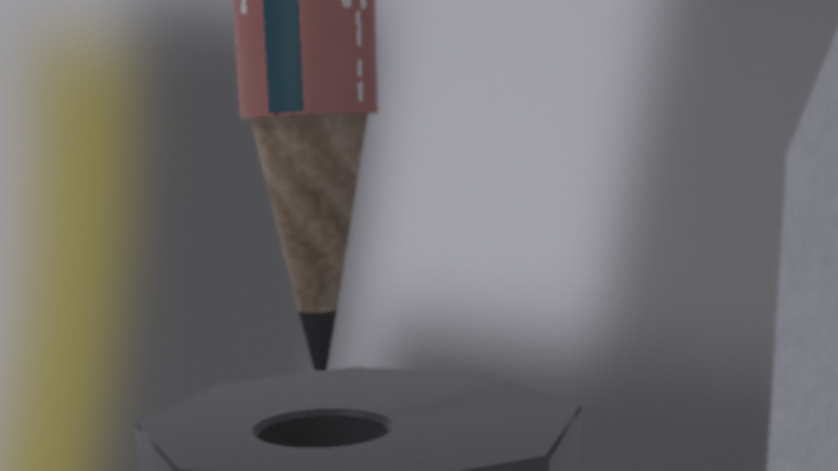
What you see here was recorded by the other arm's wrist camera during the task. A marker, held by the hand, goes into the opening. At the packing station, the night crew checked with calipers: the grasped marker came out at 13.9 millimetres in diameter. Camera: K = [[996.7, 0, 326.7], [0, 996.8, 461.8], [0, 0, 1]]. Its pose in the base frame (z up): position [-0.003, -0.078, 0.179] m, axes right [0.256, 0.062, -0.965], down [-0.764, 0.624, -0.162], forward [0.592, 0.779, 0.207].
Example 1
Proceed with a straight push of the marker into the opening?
Yes. It's lined up and straight, so push it straight in.
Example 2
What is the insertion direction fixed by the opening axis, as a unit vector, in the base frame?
[-0.54, 0.83, -0.13]
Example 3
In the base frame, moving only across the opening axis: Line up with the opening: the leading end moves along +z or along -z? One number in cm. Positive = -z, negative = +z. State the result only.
0.00
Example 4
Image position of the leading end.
[320, 369]
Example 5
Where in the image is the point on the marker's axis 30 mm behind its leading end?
[307, 74]
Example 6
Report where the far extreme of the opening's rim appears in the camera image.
[322, 410]
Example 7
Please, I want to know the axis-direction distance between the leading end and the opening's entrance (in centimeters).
0.65 cm
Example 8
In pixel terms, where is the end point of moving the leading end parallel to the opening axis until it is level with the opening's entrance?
[322, 426]
